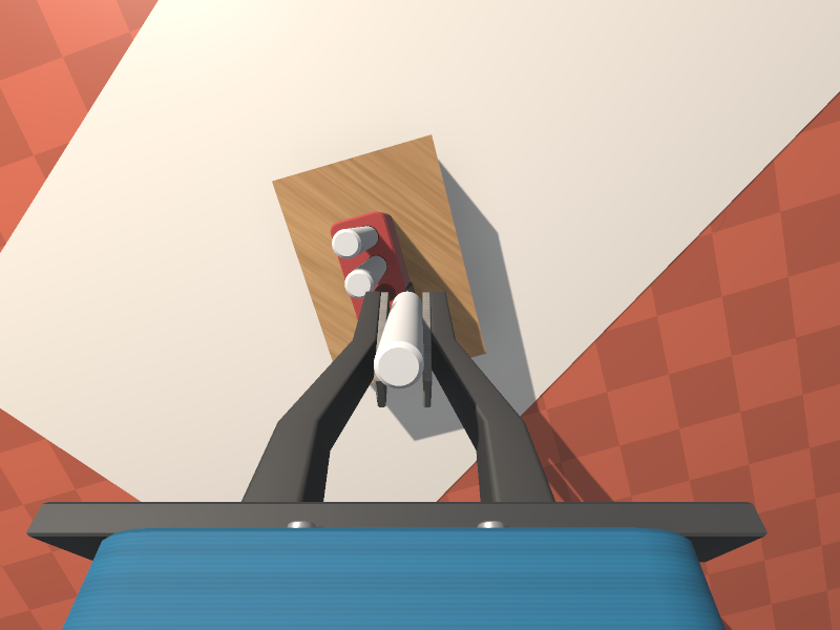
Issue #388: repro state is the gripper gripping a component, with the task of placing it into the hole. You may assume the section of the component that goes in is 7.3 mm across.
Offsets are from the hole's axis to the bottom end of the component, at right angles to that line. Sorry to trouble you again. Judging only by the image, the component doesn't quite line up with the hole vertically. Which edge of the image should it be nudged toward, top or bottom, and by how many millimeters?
Bottom, 7 mm
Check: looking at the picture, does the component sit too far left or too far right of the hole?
Too far right
